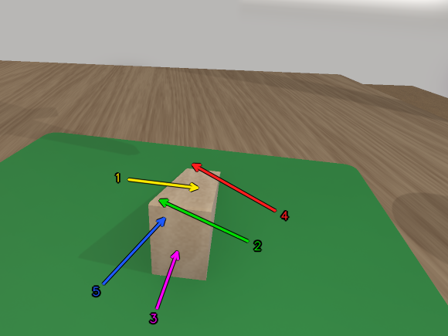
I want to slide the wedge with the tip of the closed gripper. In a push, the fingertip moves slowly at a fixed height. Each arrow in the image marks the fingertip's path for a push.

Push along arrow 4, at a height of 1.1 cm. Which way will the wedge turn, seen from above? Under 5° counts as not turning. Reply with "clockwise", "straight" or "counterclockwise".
counterclockwise

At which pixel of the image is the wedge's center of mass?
(191, 209)

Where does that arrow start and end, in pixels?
From (275, 210) to (193, 164)
